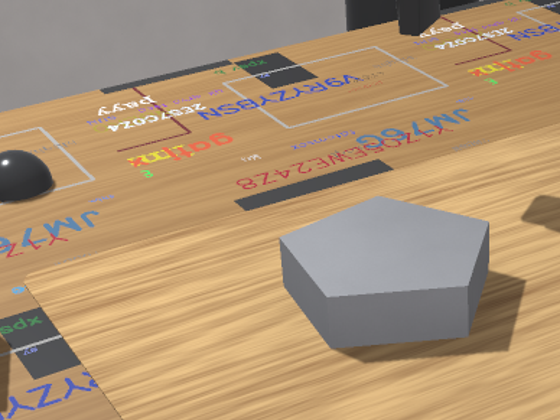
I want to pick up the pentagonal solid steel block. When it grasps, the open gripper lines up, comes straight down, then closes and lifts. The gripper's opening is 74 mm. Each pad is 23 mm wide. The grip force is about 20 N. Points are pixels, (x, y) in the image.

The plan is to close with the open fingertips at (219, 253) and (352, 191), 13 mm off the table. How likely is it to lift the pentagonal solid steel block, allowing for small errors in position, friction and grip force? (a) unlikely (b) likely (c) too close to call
a
